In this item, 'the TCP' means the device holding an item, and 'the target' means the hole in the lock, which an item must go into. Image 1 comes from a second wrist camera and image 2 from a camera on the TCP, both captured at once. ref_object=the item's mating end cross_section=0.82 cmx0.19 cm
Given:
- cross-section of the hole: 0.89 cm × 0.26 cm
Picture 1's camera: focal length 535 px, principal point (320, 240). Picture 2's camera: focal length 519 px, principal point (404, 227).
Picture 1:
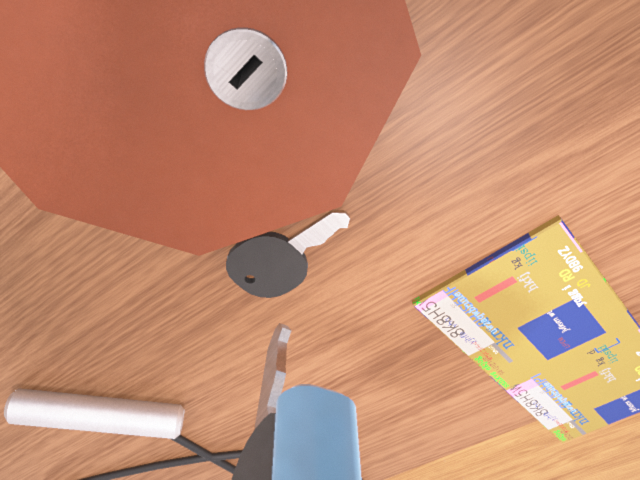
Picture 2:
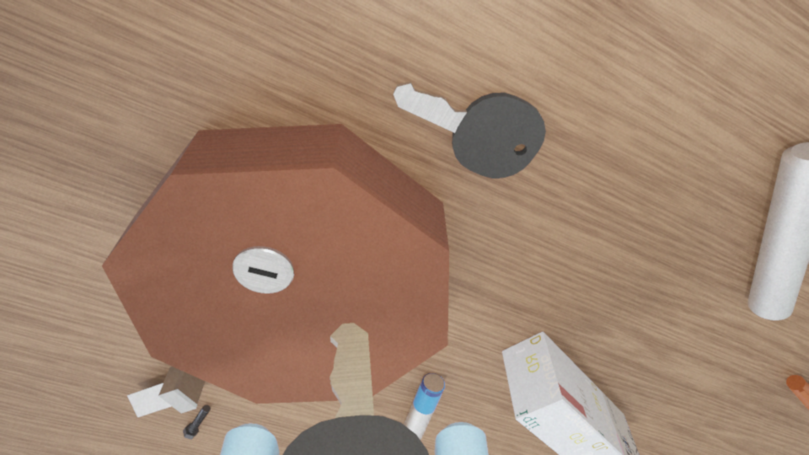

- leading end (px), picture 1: (281, 327)
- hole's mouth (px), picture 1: (245, 72)
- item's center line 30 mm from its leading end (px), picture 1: (259, 473)
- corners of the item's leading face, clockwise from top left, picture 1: (279, 322), (287, 325), (283, 332), (274, 329)
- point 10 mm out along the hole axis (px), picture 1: (240, 90)
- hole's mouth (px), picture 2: (262, 272)
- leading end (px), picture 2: (348, 326)
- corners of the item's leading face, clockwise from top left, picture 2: (342, 323), (353, 323), (354, 328), (342, 329)
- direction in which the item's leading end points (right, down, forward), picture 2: [-0.11, -0.65, 0.76]
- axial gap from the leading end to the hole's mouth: 41.9 mm
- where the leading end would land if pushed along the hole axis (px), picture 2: (358, 210)
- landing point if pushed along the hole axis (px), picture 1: (287, 210)
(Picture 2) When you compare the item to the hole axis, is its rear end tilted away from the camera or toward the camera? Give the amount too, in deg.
away, 1°
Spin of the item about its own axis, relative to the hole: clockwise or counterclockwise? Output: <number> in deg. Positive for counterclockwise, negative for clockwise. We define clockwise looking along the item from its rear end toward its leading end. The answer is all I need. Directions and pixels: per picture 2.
19
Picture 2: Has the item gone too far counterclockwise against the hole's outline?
Yes
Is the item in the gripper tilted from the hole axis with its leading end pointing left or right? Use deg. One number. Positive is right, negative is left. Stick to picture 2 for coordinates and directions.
-6
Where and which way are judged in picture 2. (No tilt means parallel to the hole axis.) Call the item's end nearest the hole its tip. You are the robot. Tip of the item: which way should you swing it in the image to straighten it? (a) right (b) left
a
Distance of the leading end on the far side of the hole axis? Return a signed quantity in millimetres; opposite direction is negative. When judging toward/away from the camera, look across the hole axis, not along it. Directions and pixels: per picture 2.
-30.2
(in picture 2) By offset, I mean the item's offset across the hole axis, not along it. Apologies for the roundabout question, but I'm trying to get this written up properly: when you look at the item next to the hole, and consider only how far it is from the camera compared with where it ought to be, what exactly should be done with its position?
Move it farther from the camera
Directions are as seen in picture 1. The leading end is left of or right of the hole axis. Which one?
right
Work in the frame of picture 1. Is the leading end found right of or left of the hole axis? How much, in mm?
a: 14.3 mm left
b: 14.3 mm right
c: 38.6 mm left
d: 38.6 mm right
b
